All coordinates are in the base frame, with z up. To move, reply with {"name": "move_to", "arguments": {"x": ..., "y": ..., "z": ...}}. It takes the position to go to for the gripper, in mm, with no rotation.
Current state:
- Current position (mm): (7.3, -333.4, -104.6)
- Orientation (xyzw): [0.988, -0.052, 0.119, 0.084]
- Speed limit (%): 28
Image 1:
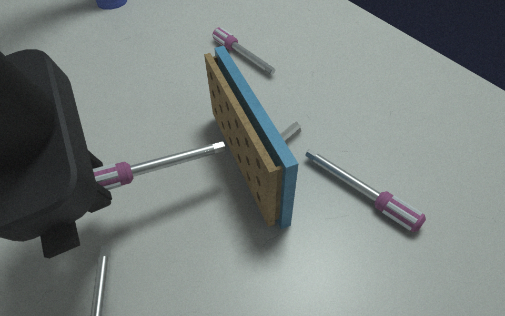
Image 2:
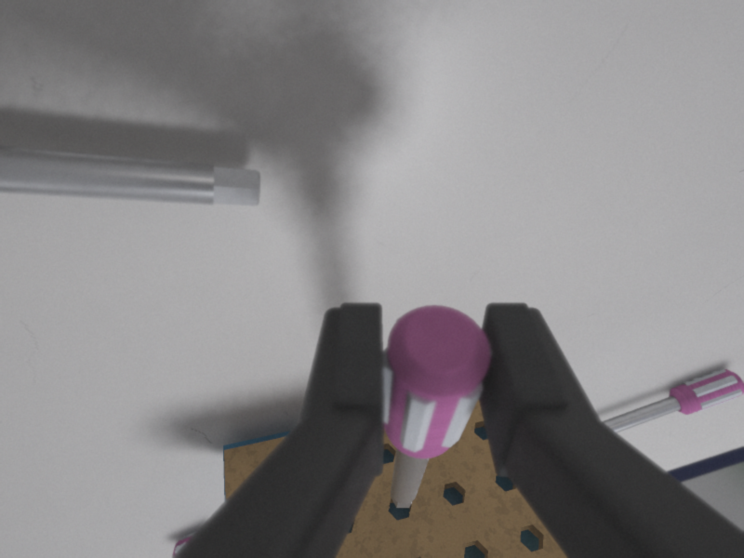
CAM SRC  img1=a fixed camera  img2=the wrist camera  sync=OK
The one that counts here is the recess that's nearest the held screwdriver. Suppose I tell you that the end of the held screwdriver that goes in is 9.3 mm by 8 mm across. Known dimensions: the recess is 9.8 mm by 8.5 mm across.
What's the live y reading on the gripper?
-333.4 mm
